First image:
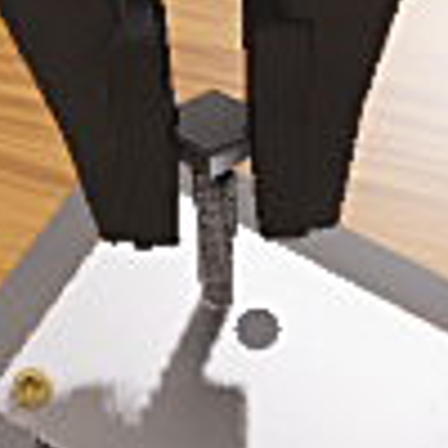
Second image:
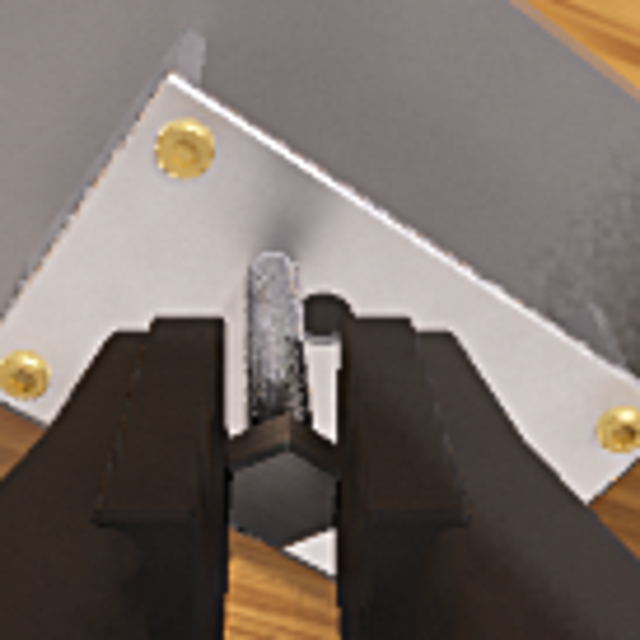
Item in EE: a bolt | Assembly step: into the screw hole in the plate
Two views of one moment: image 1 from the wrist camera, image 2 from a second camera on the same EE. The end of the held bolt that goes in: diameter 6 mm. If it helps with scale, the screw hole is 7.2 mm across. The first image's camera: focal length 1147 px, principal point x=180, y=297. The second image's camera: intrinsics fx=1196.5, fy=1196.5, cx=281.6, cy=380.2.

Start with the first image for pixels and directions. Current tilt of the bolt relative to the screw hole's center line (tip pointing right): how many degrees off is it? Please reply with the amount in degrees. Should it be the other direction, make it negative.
-1
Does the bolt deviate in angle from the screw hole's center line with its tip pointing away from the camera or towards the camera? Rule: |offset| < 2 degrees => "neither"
towards
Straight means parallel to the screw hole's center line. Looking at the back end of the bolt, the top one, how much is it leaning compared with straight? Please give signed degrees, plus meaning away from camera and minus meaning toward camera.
+5°
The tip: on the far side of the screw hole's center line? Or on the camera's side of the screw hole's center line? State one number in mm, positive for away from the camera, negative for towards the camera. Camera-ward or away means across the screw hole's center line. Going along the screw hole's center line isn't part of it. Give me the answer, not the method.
5.8
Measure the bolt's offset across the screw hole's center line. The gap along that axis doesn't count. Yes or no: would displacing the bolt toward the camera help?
Yes
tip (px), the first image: x=218, y=295
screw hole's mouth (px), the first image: x=257, y=329
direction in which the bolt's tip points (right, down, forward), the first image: [0.05, 0.49, 0.87]
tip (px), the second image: x=273, y=275
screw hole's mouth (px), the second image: x=322, y=319
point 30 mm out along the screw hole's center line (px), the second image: x=331, y=489
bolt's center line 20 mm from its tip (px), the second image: x=276, y=361
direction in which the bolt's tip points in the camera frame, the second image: [-0.02, -0.49, 0.87]
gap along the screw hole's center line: 0.4 mm
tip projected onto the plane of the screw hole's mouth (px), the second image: x=273, y=273
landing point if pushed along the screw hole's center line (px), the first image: x=218, y=296
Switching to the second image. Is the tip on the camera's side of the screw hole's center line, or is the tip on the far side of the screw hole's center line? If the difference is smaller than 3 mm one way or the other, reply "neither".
camera's side
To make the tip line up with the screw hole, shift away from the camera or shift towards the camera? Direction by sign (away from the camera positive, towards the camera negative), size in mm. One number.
6.1
